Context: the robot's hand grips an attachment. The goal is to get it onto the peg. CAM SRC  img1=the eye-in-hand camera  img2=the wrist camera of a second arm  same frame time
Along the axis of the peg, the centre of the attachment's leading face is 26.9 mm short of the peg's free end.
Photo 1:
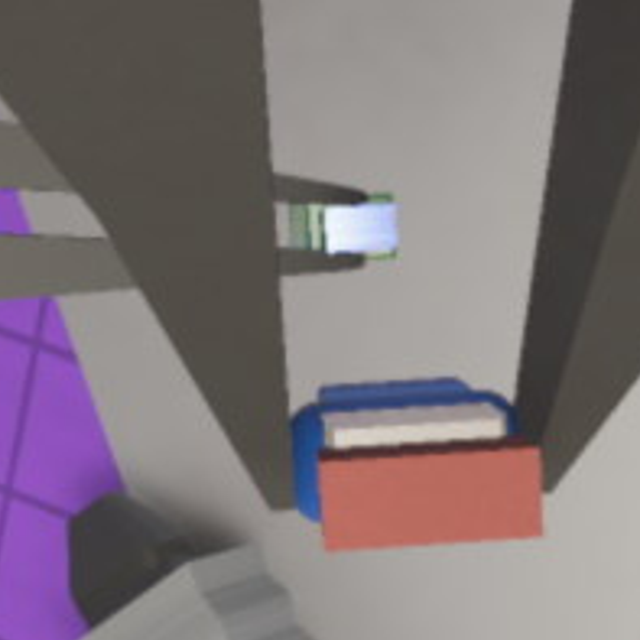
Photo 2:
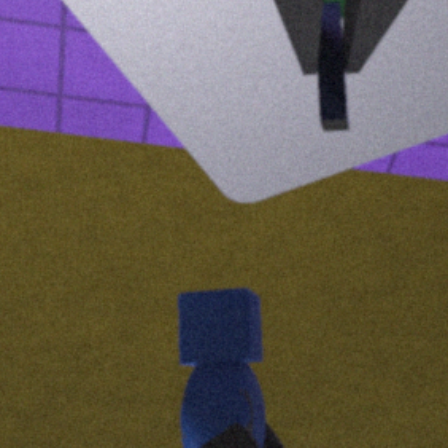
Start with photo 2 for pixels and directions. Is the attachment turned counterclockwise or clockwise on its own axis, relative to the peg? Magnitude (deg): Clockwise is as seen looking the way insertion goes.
0°
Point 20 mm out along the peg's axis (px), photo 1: (373, 227)
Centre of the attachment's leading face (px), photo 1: (392, 437)
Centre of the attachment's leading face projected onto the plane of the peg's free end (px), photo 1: (373, 411)
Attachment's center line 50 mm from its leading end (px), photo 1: (431, 499)
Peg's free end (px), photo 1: (361, 228)
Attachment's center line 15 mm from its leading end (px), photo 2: (223, 391)
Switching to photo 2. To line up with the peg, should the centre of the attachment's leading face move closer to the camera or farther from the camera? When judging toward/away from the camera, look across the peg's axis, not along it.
Closer
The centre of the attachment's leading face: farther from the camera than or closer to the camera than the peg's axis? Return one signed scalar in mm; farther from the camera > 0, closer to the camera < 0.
2.5
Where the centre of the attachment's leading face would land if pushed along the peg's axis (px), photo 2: (217, 134)
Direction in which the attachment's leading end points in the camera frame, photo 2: [-0.07, -0.93, 0.36]
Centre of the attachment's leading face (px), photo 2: (220, 294)
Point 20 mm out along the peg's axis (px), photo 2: (342, 243)
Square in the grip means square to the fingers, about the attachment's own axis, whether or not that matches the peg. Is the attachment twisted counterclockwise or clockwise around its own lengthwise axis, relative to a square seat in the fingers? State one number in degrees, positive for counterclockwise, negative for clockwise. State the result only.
0
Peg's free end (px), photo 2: (335, 125)
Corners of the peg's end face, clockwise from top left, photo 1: (325, 209), (394, 204), (396, 247), (328, 251)
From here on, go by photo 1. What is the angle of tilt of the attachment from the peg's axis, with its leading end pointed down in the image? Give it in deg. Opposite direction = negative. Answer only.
1
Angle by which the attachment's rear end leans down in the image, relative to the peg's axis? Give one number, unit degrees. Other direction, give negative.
-1
